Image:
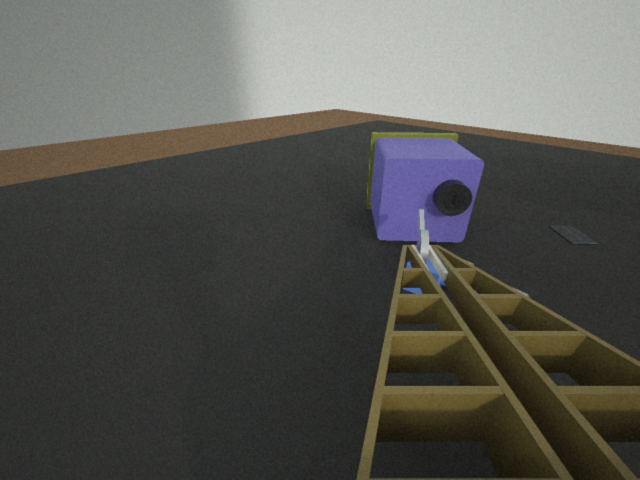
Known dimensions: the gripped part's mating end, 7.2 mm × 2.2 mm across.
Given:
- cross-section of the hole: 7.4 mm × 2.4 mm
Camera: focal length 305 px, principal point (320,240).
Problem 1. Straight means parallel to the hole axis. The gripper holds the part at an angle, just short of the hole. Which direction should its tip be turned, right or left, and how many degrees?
Left, 11 degrees
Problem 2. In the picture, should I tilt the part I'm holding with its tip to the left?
Yes
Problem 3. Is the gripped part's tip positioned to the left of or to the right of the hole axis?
left
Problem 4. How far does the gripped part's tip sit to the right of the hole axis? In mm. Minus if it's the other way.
-24
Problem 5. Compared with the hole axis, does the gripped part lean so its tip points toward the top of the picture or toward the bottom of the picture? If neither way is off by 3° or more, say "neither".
up
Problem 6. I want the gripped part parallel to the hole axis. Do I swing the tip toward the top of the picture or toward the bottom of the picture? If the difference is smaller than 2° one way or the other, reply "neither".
down
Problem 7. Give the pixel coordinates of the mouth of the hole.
(454,200)
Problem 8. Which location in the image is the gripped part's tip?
(420,212)
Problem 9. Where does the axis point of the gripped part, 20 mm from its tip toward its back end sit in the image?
(420,232)
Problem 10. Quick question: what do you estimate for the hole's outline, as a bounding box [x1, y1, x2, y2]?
[450, 194, 457, 206]
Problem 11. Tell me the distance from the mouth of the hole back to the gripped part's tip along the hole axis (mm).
19
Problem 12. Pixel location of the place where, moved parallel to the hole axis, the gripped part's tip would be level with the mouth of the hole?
(413,198)
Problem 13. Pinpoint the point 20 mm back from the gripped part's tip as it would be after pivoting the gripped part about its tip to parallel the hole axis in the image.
(429,229)
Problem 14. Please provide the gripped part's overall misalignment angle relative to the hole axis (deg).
13
